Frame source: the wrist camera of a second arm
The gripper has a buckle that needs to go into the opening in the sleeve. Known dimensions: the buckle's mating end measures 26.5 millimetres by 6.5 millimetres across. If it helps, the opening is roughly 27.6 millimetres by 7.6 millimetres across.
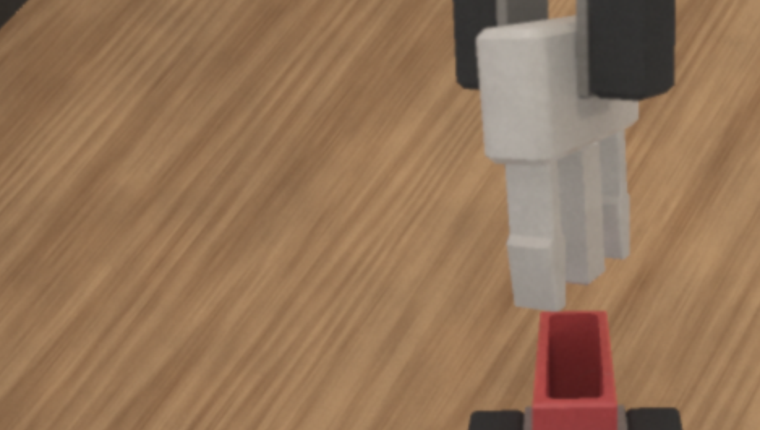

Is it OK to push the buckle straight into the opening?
No. Swing the buckle's back end 2 degrees right, pivoting on its leading end. Turn it 27 degrees counterclockwise, as seen from its back end. Move the buckle 2 mm towards the camera. Then push it straight in.
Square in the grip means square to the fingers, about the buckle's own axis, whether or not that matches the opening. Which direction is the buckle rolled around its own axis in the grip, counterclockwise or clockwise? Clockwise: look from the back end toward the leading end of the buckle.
Counterclockwise
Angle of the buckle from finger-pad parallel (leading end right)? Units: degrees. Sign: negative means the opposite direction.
2
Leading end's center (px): (576, 278)
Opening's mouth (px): (574, 351)
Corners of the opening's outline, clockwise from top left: (549, 314), (597, 313), (605, 398), (544, 399)
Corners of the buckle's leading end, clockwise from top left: (513, 305), (591, 249), (630, 254), (557, 312)
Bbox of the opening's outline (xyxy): [544, 313, 605, 399]
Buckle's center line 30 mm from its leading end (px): (564, 62)
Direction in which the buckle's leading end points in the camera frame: [0.05, 0.97, 0.22]
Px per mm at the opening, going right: 7.1
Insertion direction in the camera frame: [0.01, 0.98, 0.22]
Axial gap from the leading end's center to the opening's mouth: 10 mm
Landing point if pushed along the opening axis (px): (577, 346)
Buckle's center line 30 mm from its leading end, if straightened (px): (573, 62)
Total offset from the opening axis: 2 mm
